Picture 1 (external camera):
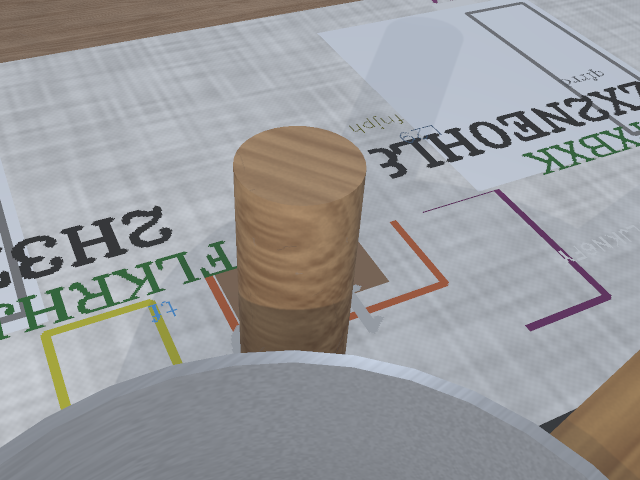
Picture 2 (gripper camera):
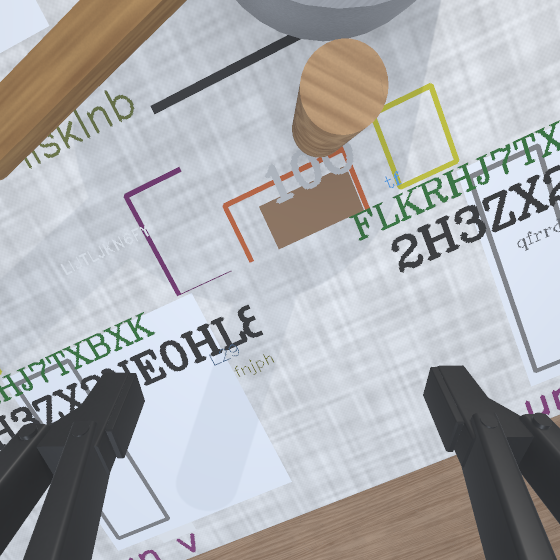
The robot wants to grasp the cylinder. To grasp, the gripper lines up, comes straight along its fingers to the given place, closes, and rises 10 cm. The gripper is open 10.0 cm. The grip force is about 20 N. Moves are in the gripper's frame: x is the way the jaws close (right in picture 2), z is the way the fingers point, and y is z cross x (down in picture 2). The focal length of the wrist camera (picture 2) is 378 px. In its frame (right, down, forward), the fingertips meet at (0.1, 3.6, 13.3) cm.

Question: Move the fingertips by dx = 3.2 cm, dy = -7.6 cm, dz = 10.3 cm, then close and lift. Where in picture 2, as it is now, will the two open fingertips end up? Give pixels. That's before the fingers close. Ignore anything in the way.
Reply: (240, 105) and (451, 100)

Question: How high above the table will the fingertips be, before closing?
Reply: 4.5 cm

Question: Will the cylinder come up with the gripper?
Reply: Yes
